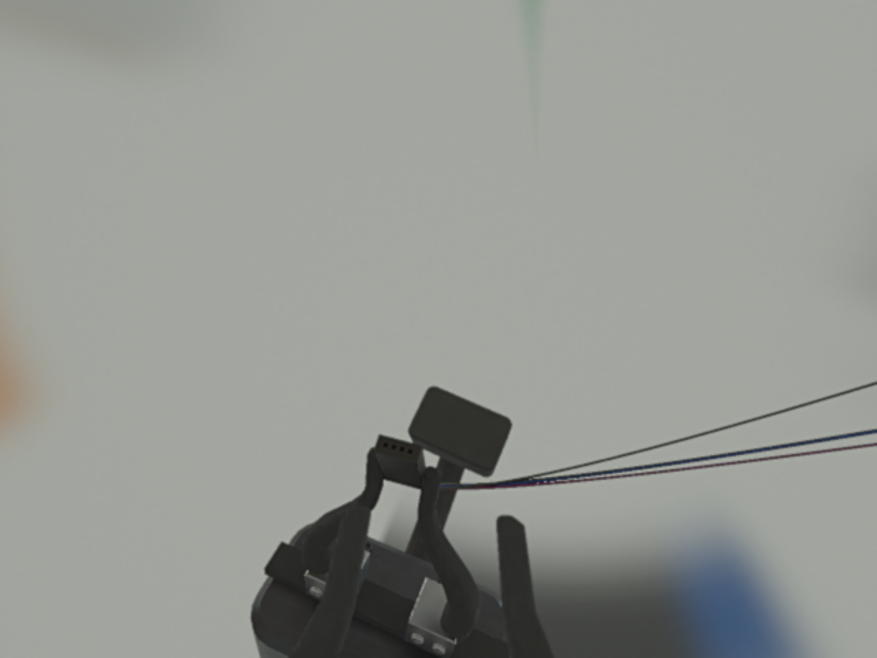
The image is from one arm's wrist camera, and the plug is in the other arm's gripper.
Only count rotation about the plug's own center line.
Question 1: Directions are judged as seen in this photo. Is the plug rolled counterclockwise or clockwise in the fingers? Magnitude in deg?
7° counterclockwise
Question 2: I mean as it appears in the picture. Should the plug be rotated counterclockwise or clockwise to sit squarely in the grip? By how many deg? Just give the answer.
7° clockwise
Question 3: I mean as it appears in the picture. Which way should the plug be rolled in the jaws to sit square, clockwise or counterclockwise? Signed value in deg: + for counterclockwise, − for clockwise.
-7
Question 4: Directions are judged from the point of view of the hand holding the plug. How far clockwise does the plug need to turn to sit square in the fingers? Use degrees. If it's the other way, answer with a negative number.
-7
